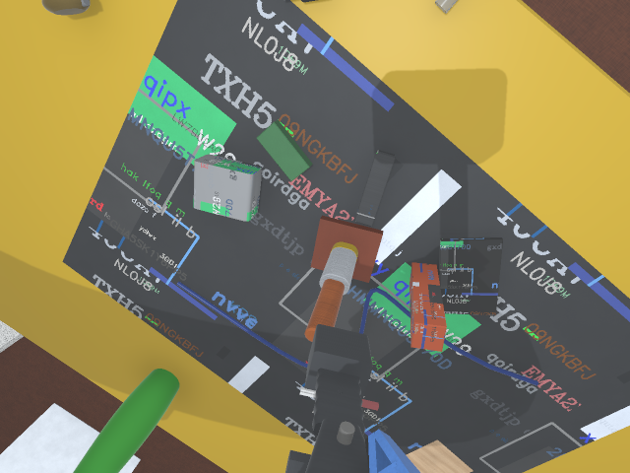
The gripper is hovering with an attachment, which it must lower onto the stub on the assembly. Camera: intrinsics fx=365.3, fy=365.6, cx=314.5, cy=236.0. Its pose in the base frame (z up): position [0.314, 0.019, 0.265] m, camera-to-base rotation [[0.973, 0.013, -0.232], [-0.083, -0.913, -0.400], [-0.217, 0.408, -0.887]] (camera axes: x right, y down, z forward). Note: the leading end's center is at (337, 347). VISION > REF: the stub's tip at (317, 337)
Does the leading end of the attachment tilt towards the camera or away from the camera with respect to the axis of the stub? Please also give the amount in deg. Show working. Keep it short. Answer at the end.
Leading end at (337, 347)
50 mm back along its center line: (338, 422)
If it were straight, that would be at (316, 437)
The difference has a component of 17.7 px towards the camera
At about 1.79 px/mm, that's 17.7 / 1.79 = 9.9 mm
Its rear end leans asin(9.9 / 50) = 11° that way, so its leading end points away from the camera
=> Away, 11 degrees
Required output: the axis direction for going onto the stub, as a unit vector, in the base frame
[0.00, 0.00, -1.00]
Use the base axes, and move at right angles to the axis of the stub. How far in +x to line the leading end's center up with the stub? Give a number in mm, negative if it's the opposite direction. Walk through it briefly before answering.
Move right ≈ -11.7 mm, along [0.96, -0.28, 0.00]
Move away from the camera ≈ 8.1 mm, along [-0.28, -0.96, 0.00]
x: -11.7 × 0.96 + 8.1 × -0.28 = -13.5 mm
=> -13.5
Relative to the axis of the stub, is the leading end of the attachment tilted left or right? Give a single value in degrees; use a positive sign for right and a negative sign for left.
-7
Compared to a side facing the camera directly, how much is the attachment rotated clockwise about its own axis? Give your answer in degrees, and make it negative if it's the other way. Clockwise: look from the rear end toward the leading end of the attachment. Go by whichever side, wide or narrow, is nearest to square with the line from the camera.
14
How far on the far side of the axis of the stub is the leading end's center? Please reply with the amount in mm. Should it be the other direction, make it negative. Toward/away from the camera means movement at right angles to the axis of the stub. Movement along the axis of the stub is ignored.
-8.1
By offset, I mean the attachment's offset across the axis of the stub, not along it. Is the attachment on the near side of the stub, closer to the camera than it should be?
Yes
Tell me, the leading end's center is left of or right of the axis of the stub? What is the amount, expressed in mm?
Right, 11.7 mm
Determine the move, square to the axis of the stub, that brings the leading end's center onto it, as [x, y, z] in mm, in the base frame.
[-13.5, -4.5, 0.0]
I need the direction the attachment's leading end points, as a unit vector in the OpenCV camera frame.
[0.06, -0.26, 0.96]
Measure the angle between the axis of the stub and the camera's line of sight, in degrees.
42 degrees
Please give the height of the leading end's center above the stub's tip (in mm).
11.6 mm
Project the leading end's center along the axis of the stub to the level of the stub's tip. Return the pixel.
(341, 332)
